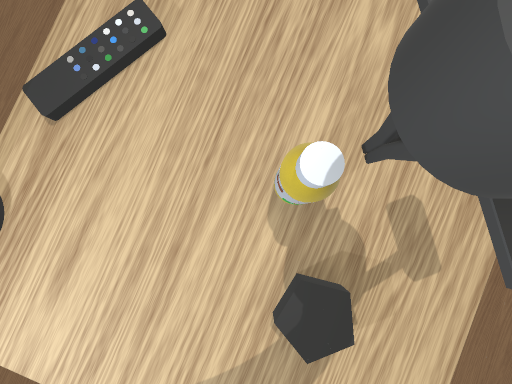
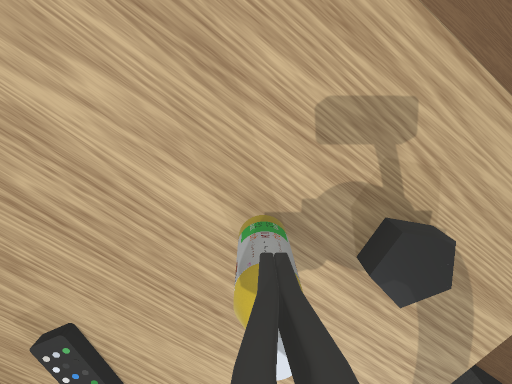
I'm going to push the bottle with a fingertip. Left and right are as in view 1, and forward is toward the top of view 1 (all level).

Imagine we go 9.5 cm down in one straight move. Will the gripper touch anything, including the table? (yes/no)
yes
